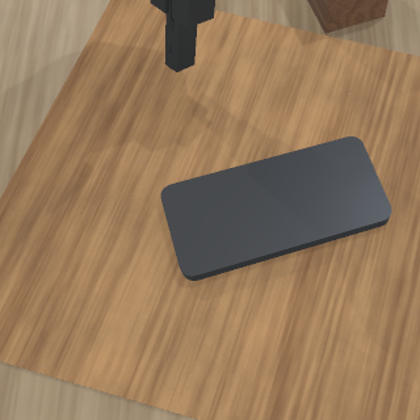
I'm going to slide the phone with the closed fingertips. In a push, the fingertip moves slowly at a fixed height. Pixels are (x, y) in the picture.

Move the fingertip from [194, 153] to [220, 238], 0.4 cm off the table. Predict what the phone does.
It slides, and turns counterclockwise by about 30° (seen from above).
